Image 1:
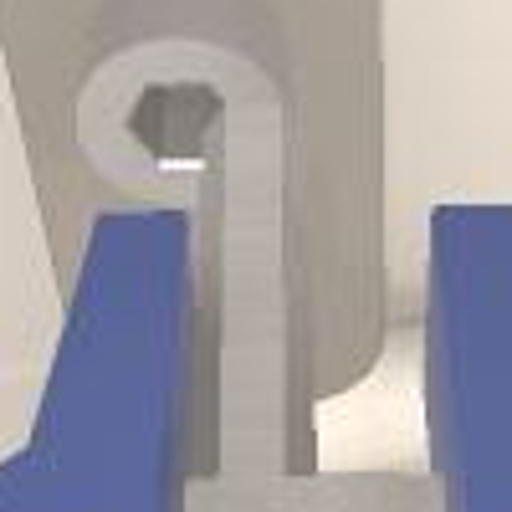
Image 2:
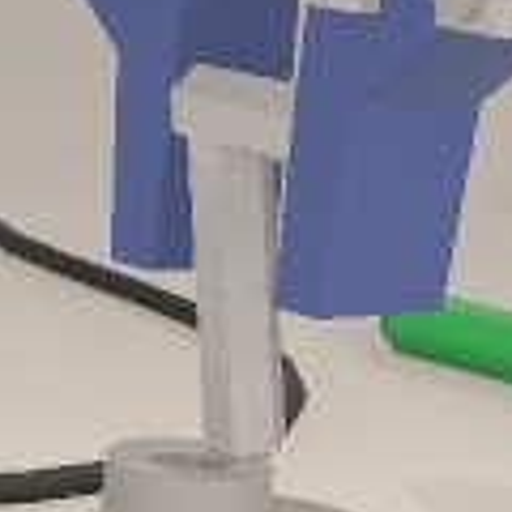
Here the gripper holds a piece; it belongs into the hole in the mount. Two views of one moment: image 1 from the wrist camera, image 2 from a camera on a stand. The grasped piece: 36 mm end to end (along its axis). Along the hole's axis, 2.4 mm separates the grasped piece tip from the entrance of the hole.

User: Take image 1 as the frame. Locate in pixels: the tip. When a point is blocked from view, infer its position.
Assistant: (255, 129)

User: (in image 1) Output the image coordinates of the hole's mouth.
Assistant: (182, 126)

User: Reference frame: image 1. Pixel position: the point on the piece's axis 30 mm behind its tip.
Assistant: (254, 498)

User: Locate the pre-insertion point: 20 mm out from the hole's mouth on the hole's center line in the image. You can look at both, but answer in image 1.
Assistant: (167, 318)

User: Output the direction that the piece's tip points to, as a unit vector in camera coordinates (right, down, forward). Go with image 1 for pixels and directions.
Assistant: [-0.02, -0.82, 0.57]

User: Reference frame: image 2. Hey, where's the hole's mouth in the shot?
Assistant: (189, 459)

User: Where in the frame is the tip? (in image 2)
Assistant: (245, 446)

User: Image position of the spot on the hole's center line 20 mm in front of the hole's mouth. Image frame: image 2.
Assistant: (205, 249)

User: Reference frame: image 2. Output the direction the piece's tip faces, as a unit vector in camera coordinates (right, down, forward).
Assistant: [0.07, 0.98, 0.18]

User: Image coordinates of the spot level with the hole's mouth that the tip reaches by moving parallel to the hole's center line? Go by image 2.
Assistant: (243, 472)

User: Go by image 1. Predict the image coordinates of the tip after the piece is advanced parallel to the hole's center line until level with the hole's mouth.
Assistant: (256, 109)

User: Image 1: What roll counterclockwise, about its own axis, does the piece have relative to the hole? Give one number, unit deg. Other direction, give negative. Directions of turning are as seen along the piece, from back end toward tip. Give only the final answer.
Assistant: -2

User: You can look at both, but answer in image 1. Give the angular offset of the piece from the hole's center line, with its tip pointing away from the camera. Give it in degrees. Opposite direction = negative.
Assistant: -10

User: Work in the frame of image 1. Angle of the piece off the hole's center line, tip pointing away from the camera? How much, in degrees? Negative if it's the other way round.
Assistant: -10

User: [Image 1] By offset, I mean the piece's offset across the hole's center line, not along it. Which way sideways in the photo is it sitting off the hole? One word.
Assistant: right

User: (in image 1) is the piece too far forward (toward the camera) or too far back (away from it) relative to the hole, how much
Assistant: too far forward, 2.0 mm

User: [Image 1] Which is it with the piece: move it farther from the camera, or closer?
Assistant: Move it farther from the camera, 2.0 mm.
